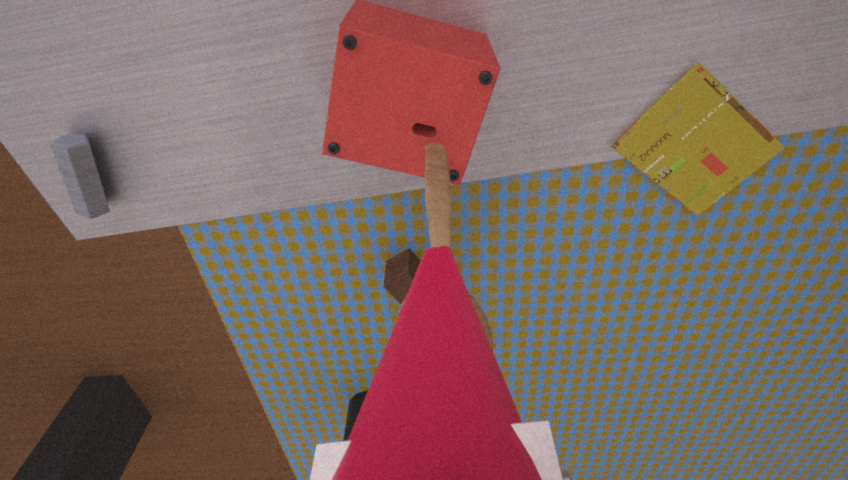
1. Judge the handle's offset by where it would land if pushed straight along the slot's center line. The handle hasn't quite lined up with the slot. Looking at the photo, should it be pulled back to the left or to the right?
It should be pulled back to the left.

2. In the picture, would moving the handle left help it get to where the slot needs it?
Yes

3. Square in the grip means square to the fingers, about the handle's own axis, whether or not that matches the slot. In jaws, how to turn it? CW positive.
-20.7°

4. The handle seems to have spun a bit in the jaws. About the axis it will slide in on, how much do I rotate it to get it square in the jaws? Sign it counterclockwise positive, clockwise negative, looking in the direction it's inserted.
20.7°

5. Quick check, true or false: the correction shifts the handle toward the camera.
True

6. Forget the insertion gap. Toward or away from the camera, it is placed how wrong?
Too far away from the camera
